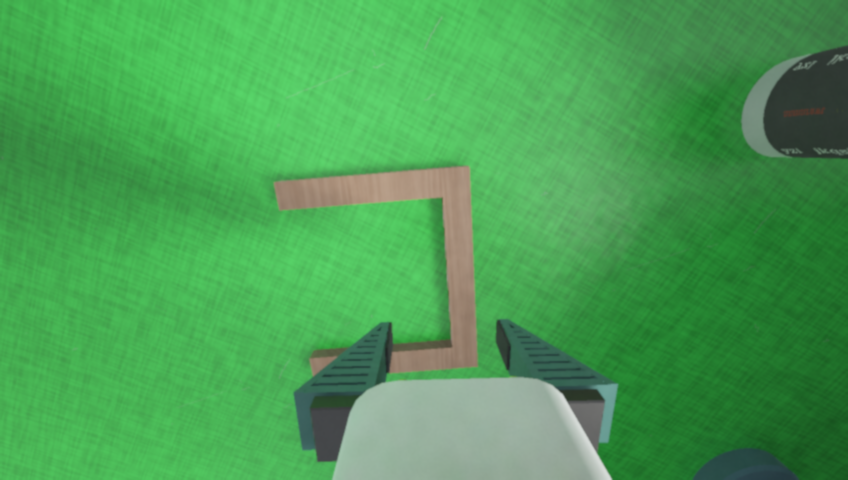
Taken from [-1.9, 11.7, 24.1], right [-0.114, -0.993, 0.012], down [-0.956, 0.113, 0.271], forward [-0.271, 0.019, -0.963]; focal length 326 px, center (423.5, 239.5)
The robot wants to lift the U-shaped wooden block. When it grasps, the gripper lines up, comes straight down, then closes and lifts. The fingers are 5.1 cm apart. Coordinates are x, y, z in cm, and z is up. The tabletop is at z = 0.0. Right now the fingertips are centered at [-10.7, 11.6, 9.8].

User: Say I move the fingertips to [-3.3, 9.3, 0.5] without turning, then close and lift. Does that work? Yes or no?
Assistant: No

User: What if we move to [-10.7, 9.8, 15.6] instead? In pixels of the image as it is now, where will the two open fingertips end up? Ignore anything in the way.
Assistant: [433, 425] and [590, 421]

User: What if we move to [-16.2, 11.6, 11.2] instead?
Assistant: [405, 445] and [508, 442]

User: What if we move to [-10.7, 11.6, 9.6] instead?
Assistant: [393, 330] and [494, 327]

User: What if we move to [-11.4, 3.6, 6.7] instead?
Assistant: [532, 299] and [619, 297]
